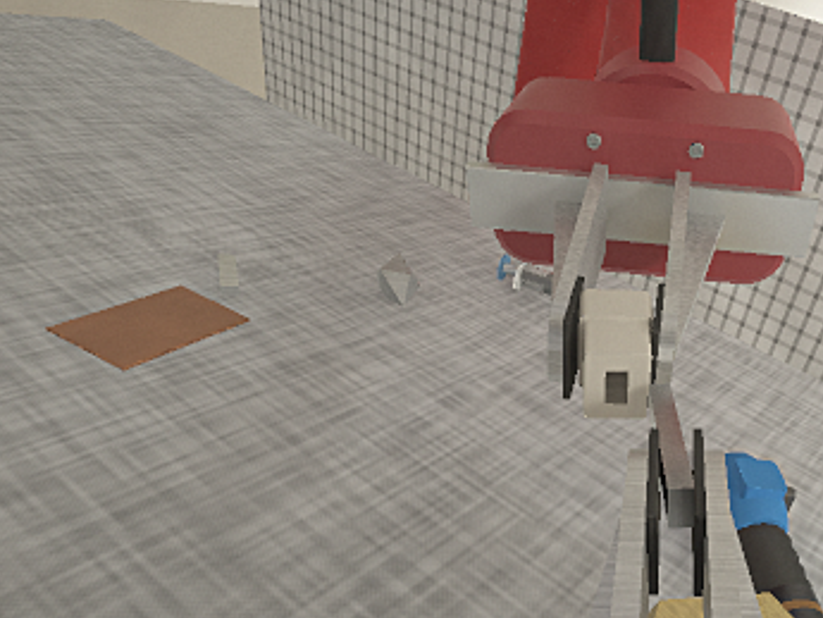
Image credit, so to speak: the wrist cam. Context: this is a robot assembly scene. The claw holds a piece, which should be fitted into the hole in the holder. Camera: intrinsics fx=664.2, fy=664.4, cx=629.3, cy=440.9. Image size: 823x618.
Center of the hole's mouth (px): (616, 387)
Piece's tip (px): (659, 401)
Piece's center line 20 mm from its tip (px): (669, 446)
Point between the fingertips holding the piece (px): (676, 469)
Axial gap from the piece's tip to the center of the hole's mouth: 1.3 mm
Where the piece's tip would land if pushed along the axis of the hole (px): (659, 397)
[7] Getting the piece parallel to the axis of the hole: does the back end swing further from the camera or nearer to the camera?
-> Further
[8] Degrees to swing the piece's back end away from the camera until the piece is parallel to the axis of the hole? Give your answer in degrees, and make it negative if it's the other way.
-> 10
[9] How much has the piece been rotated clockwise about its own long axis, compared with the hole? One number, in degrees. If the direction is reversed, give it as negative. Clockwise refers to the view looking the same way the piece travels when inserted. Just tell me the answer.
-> -6
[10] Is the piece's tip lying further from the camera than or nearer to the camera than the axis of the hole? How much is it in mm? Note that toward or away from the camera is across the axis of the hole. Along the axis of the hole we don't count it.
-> 3.9 mm further
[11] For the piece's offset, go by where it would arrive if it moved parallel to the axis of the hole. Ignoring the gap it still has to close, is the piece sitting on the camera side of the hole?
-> No
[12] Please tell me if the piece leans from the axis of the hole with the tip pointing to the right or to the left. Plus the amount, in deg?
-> 2 degrees left
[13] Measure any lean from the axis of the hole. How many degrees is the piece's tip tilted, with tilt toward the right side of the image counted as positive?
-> -2°
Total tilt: 10 degrees
